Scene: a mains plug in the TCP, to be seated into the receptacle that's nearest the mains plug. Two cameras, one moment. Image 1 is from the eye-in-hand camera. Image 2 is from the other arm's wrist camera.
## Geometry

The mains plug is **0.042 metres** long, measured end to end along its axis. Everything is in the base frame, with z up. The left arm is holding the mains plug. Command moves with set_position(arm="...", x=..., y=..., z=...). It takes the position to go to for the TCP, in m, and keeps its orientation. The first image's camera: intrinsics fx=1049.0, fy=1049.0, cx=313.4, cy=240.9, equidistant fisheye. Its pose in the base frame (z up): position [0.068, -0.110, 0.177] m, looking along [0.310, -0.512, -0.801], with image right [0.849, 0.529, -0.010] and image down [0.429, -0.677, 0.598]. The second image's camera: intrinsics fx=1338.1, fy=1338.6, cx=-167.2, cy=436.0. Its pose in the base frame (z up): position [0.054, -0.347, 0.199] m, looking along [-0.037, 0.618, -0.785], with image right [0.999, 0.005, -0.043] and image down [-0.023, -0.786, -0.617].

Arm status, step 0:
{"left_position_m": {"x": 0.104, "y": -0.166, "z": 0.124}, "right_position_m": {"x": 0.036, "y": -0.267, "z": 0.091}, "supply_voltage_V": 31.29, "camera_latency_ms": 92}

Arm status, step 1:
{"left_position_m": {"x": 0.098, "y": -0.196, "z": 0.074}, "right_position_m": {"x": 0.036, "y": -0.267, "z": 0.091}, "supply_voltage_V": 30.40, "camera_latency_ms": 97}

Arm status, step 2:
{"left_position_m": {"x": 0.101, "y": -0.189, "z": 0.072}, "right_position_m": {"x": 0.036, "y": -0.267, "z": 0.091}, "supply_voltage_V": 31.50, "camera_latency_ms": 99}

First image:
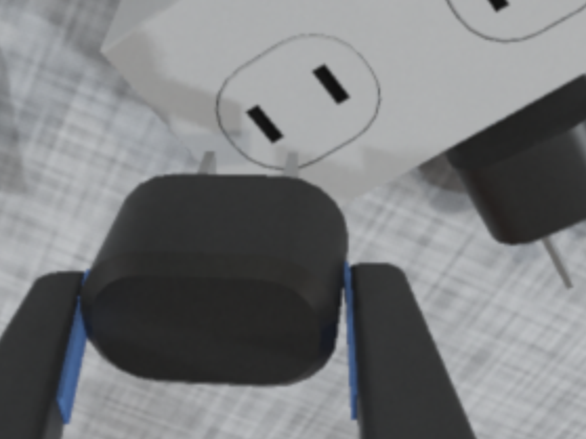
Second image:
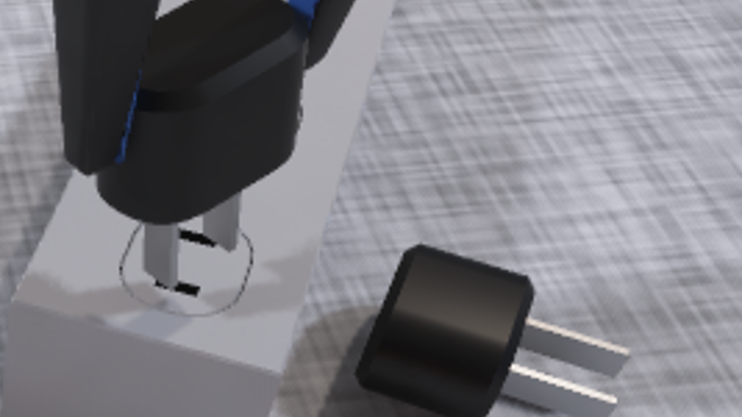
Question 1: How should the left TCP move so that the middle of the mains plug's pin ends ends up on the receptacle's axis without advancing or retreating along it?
set_position(arm="left", x=0.103, y=-0.180, z=0.072)
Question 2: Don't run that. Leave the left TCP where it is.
set_position(arm="left", x=0.101, y=-0.189, z=0.072)
